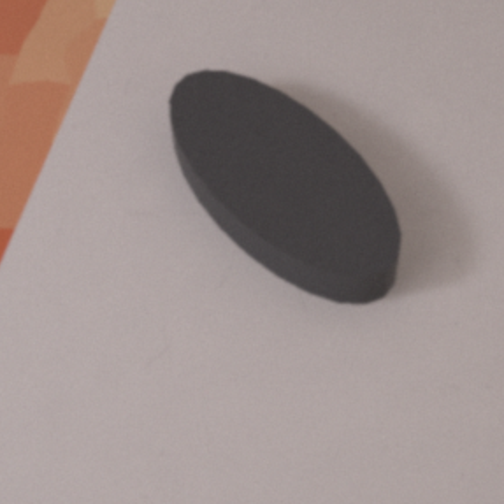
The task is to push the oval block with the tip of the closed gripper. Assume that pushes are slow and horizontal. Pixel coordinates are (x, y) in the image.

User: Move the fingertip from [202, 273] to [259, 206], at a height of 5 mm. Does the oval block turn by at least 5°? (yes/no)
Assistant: no
